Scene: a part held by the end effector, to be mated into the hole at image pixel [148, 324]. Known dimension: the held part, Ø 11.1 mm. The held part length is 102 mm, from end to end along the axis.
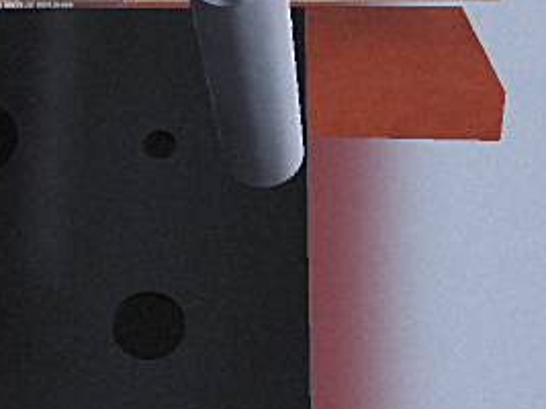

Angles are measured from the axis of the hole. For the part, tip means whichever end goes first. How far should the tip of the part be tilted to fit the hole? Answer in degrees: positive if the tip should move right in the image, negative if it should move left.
-5.3°

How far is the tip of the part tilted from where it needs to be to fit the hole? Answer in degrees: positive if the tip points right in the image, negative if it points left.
+5.3°

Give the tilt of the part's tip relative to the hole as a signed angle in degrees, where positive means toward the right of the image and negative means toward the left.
+5.3°

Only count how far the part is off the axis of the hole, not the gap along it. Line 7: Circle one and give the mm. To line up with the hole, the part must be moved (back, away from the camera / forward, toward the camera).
Forward, toward the camera, 10 mm

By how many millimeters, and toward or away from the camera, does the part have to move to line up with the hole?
10 mm toward the camera.

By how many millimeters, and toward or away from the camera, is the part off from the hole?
10 mm away from the camera.

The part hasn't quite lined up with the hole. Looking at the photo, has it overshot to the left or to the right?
It has overshot to the right.

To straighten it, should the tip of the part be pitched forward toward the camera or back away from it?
The tip should be pitched forward toward the camera.

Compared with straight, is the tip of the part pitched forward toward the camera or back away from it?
The tip is pitched back away from the camera.

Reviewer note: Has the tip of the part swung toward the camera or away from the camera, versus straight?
The tip has swung 1.6° away from the camera.
